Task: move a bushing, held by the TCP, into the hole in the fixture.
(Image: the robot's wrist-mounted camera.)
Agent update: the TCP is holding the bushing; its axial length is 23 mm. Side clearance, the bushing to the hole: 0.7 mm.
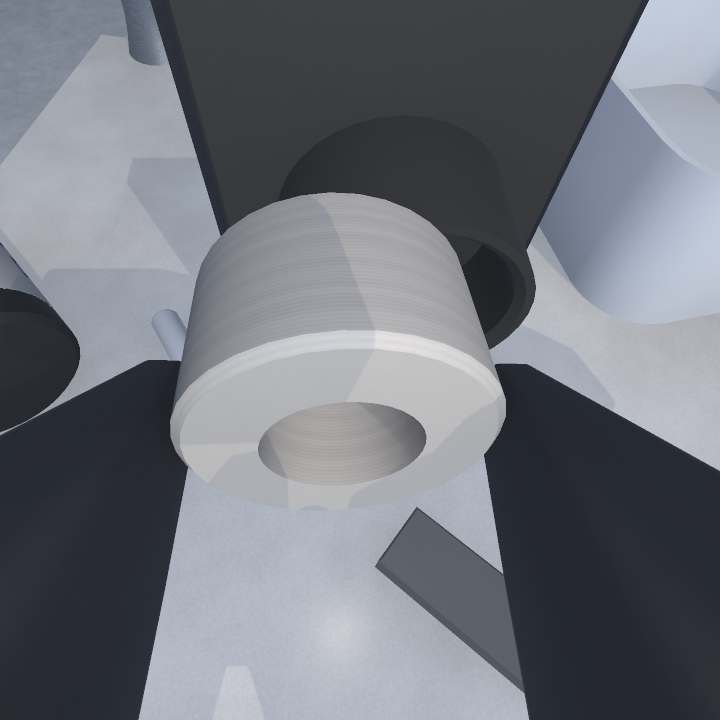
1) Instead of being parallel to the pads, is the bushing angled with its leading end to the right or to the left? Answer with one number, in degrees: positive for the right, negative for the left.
-4.0
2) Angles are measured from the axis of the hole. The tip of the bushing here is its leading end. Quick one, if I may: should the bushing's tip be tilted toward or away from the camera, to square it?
Toward
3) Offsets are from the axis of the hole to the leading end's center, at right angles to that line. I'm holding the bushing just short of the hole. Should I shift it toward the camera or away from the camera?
I should shift it away from the camera.
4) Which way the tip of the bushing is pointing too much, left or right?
It points too much to the left.
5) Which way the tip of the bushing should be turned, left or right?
It should be turned to the right.
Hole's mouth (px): (403, 318)
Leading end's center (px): (332, 310)
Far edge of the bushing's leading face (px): (347, 386)
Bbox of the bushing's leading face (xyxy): [195, 193, 463, 387]
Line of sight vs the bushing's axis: 45.2 deg
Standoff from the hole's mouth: 8 mm
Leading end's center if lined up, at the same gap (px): (408, 355)
